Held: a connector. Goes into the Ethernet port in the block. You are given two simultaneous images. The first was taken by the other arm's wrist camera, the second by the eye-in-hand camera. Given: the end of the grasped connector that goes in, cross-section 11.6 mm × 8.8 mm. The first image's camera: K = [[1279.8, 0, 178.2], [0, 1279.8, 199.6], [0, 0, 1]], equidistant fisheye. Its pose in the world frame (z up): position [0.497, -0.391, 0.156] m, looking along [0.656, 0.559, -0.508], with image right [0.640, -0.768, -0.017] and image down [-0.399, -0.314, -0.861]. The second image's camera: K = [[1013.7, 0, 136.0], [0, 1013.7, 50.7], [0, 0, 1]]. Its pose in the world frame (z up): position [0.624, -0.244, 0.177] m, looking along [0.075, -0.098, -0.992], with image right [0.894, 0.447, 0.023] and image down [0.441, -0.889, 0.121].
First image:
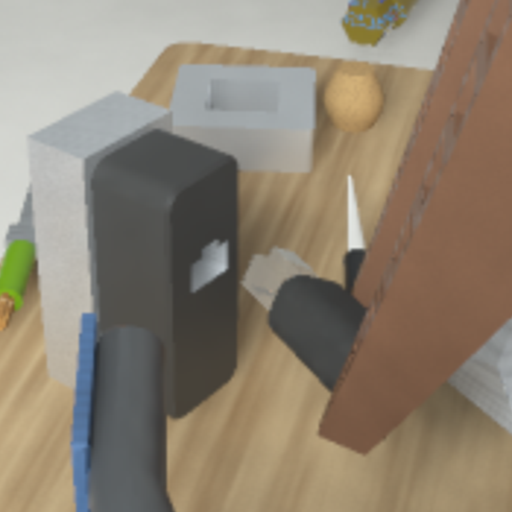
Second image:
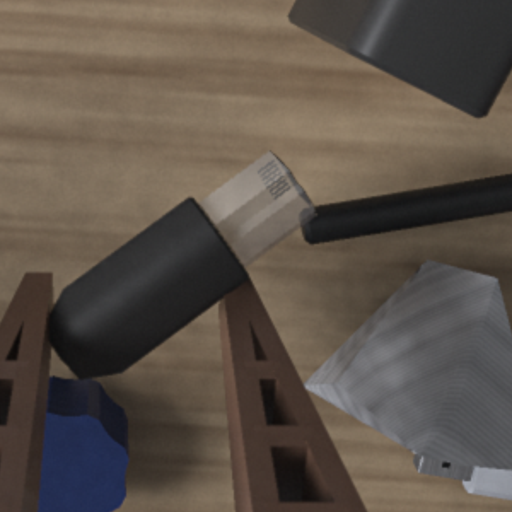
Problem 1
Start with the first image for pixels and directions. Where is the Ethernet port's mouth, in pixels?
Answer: [209, 266]
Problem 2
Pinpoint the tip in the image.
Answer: [271, 273]
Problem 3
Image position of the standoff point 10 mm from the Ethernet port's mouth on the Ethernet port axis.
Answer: [246, 282]
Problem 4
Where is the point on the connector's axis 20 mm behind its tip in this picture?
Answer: [317, 318]
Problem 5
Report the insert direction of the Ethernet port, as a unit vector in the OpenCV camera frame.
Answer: [-0.77, -0.31, 0.56]
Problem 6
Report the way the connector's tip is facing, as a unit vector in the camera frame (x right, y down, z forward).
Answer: [-0.37, -0.37, 0.85]
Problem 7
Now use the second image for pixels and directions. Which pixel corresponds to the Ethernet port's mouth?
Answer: [386, 71]
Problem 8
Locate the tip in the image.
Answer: [294, 182]
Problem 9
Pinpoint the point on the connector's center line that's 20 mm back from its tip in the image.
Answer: [196, 254]
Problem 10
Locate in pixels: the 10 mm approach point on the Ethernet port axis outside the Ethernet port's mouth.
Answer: [359, 122]
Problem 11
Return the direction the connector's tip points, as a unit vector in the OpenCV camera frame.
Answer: [0.81, -0.58, 0.05]
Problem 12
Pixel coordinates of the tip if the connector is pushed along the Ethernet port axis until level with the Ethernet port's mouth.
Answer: [359, 58]
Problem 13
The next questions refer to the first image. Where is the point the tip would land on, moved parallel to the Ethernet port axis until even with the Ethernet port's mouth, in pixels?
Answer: [183, 235]
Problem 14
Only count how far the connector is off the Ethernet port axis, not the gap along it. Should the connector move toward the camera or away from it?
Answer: away
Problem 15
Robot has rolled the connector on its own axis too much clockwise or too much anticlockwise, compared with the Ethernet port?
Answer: clockwise
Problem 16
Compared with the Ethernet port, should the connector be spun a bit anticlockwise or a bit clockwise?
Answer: anticlockwise
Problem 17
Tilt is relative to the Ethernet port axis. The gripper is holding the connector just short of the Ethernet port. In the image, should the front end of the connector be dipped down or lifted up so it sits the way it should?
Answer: down
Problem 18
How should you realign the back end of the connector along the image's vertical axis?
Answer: Tilt it up
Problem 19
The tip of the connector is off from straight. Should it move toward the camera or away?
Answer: toward
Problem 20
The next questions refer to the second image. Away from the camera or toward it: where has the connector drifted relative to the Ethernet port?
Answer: Toward it
